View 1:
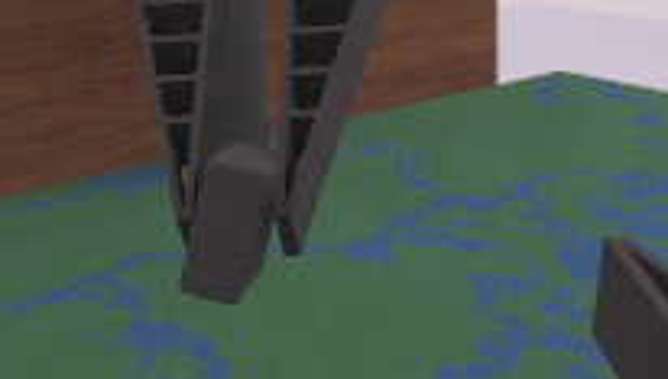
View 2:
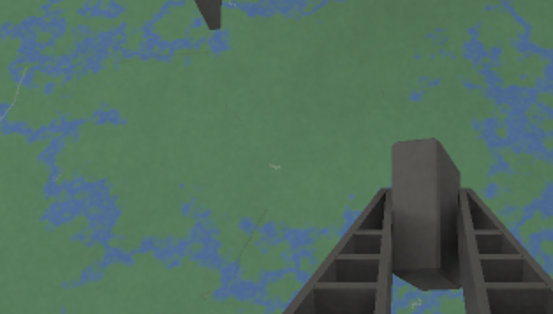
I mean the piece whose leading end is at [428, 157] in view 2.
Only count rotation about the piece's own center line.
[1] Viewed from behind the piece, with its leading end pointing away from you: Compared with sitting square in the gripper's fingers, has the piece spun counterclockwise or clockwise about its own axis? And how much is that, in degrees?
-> Counterclockwise, 16 degrees

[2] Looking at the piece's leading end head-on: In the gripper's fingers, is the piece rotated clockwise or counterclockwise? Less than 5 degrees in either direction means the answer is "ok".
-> Clockwise

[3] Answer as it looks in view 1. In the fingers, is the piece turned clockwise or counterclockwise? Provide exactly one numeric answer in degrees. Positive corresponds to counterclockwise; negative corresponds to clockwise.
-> -16
